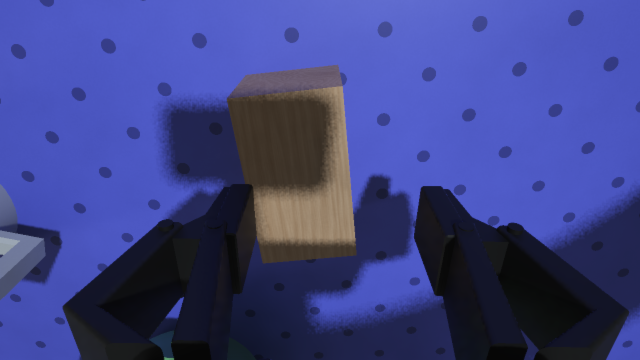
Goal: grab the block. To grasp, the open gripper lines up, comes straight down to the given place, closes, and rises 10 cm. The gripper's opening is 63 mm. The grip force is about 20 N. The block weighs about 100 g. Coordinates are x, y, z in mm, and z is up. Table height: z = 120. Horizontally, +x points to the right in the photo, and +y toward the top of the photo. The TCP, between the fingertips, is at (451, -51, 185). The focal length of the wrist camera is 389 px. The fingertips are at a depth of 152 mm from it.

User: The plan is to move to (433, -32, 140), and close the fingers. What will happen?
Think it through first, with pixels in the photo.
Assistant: Open fingertips: (228, 126) and (362, 127)
Their height above the table: 20 mm
Way in: clear.
The fingers overlap it by 24 mm from their tips.
Width at the pads: 48 mm
Once gripped, the pads press on it about 5° from head-on.
Weight: about 100 g
Center of mass: (300, 163), 18 mm horizontally from the middle of where it's gripped
The pads can hold that.
Answer: It's held firmly, and lifts cleanly.
